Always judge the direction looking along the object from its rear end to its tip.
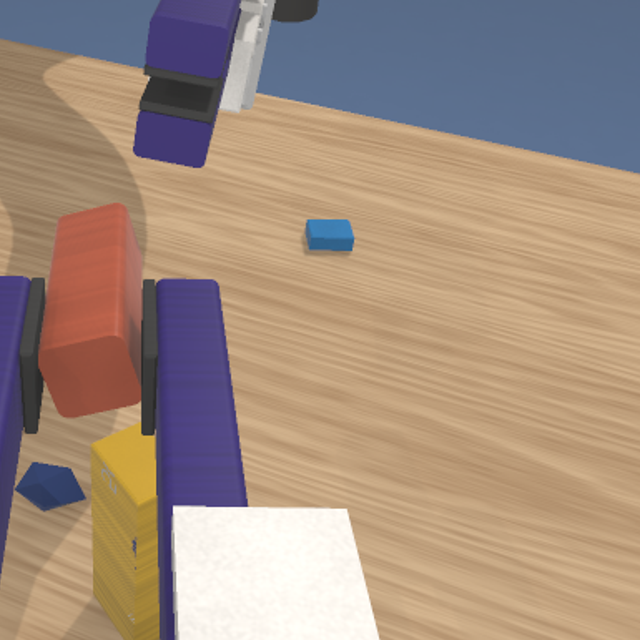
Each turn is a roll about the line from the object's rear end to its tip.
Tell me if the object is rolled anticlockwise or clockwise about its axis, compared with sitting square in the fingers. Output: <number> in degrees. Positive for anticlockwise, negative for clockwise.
16

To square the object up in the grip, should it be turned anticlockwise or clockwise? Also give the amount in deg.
16 degrees clockwise
